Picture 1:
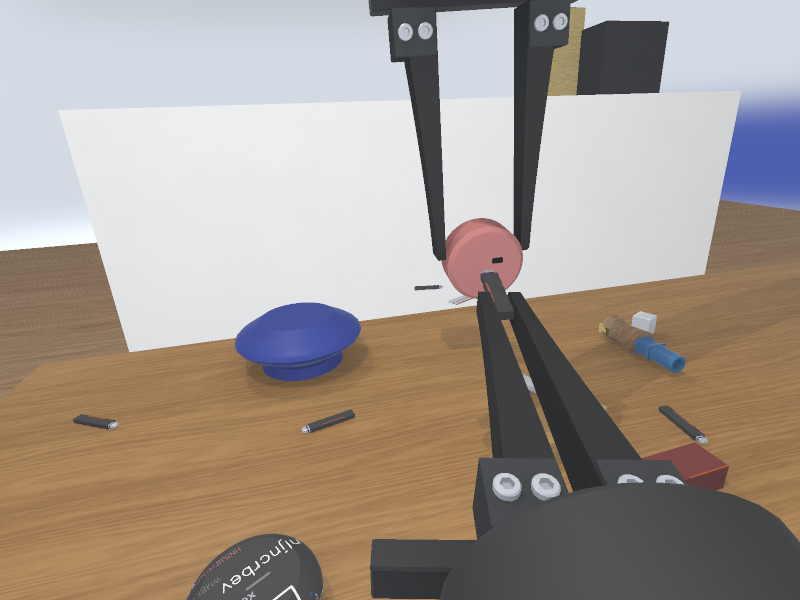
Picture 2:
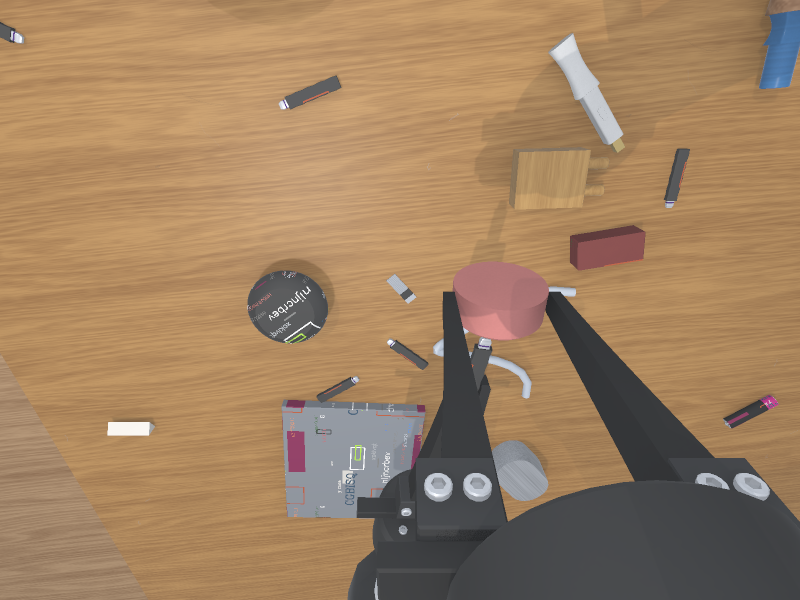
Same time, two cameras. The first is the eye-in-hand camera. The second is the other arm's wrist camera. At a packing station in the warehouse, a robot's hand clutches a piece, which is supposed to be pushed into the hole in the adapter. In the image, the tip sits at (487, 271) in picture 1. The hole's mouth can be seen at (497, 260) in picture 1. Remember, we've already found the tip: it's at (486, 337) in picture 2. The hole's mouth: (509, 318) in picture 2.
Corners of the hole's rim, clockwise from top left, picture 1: (492, 258), (503, 256), (502, 262), (492, 263)
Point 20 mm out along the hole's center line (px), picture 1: (512, 277)
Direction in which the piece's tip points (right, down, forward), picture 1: [0.00, -0.47, 0.88]
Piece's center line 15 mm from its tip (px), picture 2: (478, 362)
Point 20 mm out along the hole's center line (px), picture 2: (503, 354)
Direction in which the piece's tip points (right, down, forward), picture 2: [0.16, -0.83, -0.54]
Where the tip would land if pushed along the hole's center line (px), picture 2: (489, 318)
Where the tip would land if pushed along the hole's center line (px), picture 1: (480, 263)

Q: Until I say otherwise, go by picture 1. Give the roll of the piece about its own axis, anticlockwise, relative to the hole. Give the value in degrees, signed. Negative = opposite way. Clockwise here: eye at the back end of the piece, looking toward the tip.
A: 1

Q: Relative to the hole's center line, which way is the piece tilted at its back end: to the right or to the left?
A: Left

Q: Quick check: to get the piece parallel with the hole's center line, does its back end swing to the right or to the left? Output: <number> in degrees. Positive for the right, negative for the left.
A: 9

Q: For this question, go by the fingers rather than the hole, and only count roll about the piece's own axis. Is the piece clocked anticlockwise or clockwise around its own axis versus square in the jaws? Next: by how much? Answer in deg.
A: 6° anticlockwise

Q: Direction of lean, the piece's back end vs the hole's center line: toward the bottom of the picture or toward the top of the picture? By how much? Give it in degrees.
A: 1° down

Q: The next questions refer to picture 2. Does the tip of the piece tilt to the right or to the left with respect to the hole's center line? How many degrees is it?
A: 9° right

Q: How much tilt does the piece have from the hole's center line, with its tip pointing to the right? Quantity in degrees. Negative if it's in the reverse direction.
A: 9
